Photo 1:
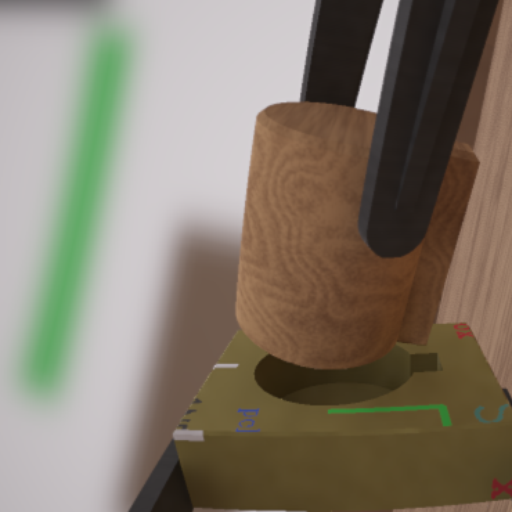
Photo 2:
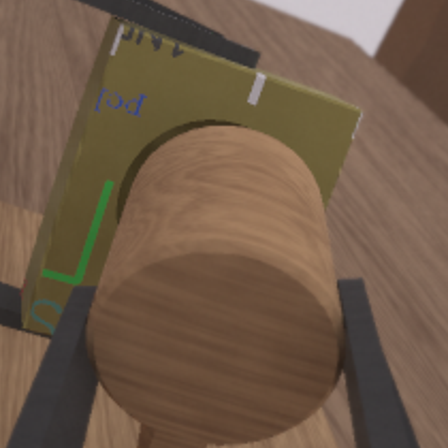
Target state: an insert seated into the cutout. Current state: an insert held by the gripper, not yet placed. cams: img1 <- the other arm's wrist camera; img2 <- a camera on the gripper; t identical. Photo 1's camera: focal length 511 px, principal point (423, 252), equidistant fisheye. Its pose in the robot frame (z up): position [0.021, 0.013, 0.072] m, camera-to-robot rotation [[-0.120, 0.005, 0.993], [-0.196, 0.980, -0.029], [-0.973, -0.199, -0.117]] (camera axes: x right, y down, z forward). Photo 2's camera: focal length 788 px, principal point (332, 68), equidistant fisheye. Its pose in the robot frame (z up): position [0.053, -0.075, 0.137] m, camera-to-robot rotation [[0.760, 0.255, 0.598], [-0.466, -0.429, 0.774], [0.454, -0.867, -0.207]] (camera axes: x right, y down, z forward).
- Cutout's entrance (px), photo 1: (334, 365)
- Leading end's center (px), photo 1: (317, 320)
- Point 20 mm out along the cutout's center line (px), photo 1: (327, 276)
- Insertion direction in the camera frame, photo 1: [0.01, 0.98, 0.22]
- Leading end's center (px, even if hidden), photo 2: (225, 214)
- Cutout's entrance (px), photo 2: (207, 209)
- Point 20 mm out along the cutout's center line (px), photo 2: (235, 247)
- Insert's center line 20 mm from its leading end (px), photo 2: (221, 273)
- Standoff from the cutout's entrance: 10.7 mm
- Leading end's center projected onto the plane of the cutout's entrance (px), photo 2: (211, 196)
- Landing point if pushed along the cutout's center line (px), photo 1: (321, 366)

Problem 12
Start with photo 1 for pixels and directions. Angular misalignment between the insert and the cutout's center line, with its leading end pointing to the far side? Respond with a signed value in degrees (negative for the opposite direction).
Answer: 14.6

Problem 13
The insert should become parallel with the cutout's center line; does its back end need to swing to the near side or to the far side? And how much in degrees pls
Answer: 14.6° to the far side

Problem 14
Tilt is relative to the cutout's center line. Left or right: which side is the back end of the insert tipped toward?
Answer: Right

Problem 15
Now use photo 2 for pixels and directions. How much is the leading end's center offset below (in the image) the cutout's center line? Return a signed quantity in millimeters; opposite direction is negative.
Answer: -2.6

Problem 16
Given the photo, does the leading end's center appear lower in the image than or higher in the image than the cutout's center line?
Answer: Higher

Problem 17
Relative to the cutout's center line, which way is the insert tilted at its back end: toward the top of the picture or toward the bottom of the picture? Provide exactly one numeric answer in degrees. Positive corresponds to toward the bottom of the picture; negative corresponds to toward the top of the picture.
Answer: 7.1
